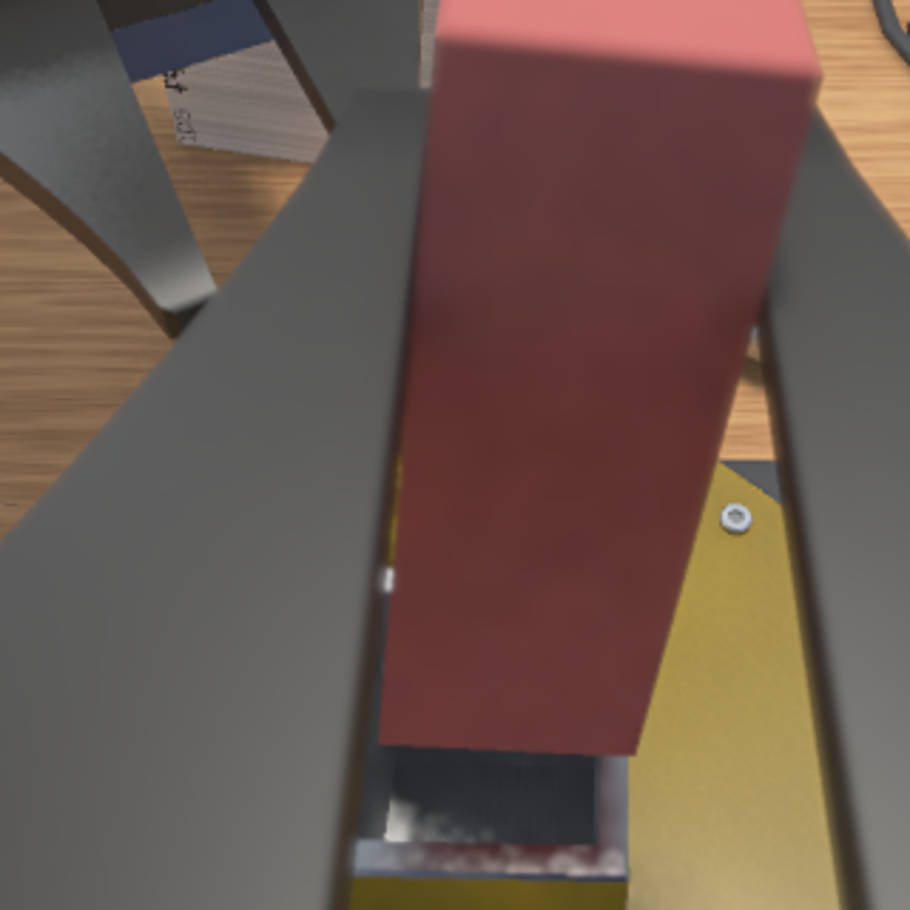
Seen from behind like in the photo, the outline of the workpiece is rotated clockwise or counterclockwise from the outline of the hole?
counterclockwise
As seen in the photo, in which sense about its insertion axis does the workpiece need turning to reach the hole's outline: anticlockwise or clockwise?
clockwise
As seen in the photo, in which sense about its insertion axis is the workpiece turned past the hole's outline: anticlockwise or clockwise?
anticlockwise
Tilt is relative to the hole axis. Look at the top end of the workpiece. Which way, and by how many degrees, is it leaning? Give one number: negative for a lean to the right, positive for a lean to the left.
-6.9°
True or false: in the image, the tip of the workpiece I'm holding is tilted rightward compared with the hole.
False
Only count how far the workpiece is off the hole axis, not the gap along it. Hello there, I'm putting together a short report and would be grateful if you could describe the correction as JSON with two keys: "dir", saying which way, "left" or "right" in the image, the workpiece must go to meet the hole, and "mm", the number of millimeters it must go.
{"dir": "left", "mm": 3.8}
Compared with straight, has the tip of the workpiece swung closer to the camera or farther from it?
closer
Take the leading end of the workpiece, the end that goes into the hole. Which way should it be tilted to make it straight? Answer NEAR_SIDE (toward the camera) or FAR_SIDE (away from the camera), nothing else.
FAR_SIDE
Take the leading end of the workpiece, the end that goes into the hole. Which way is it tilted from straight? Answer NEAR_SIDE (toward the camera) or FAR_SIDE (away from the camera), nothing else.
NEAR_SIDE
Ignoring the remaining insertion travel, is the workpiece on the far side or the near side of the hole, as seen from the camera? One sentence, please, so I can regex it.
It is on the far side.
